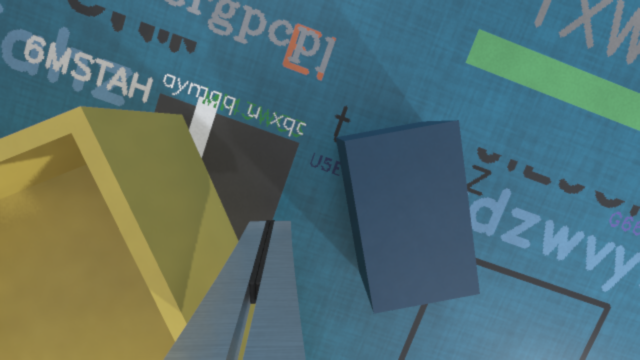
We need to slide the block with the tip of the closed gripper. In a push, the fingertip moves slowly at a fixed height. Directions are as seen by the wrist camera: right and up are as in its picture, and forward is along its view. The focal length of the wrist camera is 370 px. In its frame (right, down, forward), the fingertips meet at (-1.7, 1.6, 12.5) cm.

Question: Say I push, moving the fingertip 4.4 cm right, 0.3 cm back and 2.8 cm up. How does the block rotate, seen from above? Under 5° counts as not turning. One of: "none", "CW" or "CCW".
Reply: CW

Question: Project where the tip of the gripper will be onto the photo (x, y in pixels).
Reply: (402, 145)

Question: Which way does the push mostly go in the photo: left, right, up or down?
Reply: right

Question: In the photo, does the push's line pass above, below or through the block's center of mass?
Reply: Above it
